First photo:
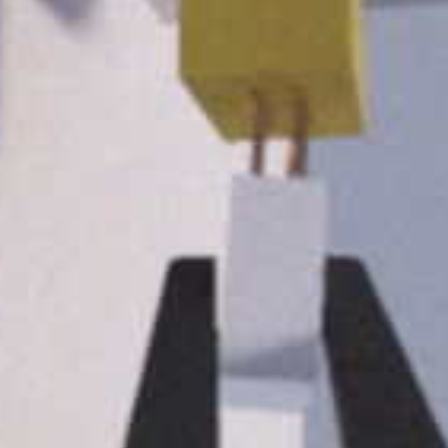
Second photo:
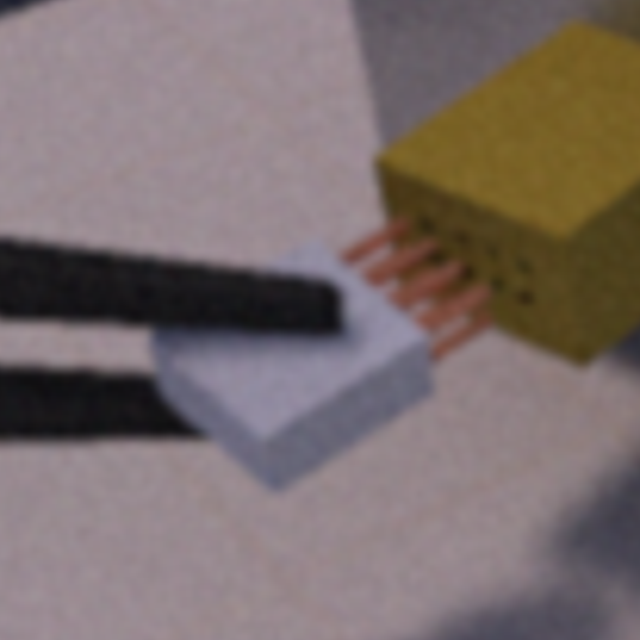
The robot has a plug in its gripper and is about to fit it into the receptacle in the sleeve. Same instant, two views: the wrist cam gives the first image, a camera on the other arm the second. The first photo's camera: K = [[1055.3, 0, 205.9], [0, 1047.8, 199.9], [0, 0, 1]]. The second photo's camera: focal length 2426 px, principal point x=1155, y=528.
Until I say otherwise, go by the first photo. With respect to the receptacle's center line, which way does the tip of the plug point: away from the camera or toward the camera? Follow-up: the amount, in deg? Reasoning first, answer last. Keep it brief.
If it were straight, the plug would be seen about 74° from end-on
It's seen about 65° from end-on
Its tail end leans 74 - 65 = 9° toward the camera, so its tip points away from the camera
Answer: Away, 9°
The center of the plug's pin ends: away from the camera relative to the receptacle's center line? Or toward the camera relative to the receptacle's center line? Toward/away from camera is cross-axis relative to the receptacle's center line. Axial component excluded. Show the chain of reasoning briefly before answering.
The first photo: tip at x=278, y=126, receptacle at x=280, y=109
The second photo: tip at x=448, y=270, receptacle at x=478, y=264
Let g be the gap along the axis, d the offset away from the first photo's camera, and s the offset to the right in the first photo
s ≈ -0.3 mm
In the first photo it looks 2.1 mm out along the axis: 0.96 g + 0.29 d = 2.1
In the second photo it looks -1.6 mm across the axis (down is positive): 0.79 d - 0.61 s = -1.6
Solving: g = 2.9 mm, d = -2.3 mm
Answer: Toward
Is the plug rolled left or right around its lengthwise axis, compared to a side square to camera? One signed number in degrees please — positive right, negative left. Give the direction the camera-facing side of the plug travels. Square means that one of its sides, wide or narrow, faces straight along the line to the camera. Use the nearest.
+3
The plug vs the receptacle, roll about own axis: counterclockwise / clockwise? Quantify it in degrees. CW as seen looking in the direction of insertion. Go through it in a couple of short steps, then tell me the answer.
Across its tip, its midline runs from x=253, y=124 to x=303, y=127
Matched to the receptacle, that would run from x=253, y=126 to x=303, y=125
So it's rolled about 11° clockwise
Answer: Clockwise, 11°
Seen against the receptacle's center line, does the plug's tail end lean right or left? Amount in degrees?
Left, 4°
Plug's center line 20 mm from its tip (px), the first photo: x=269, y=271
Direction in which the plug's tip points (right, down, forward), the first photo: [0.08, -0.93, 0.35]
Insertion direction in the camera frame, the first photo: [0.00, -0.98, 0.21]
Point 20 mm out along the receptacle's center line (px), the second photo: x=366, y=348
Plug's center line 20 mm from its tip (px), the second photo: x=318, y=350
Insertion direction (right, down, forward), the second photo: [0.50, -0.58, 0.64]
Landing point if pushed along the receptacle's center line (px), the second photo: x=464, y=258
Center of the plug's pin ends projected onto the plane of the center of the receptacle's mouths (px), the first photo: x=278, y=104
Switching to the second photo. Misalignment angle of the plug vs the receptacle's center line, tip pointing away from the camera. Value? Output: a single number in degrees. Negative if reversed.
-9
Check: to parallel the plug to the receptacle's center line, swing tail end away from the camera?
No
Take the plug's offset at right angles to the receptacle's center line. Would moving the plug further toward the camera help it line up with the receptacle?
Yes
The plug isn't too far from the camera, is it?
Yes, it is.
